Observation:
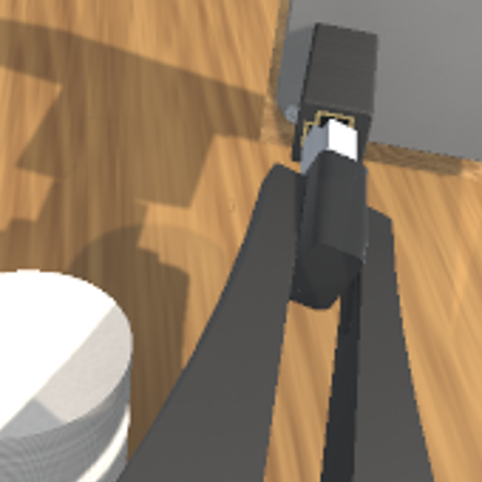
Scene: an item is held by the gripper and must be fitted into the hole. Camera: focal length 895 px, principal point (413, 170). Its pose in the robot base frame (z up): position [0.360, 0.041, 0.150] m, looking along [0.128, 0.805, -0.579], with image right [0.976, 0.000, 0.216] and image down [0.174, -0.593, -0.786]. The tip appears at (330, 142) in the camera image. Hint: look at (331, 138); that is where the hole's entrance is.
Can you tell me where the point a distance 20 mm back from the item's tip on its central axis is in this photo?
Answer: (326, 198)

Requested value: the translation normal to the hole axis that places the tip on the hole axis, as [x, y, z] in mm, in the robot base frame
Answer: [0.0, 0.0, 0.0]

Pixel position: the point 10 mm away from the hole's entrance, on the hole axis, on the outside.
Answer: (327, 164)

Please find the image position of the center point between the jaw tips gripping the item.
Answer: (328, 196)

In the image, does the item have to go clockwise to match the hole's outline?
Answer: No.

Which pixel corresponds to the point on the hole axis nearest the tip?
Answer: (330, 142)

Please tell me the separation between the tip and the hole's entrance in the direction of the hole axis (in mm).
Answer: 1.5

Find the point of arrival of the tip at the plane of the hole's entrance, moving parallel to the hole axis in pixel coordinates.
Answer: (330, 138)

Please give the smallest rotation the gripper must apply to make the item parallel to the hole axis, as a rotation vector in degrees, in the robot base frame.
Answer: [-1, 0, -2]

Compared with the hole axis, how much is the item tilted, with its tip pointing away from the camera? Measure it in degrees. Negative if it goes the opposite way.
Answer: -1

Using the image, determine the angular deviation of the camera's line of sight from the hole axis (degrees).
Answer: 35

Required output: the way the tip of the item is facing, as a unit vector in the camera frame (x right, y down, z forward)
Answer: [-0.04, -0.61, 0.79]

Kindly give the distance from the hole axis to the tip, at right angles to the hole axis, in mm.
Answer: 0.0
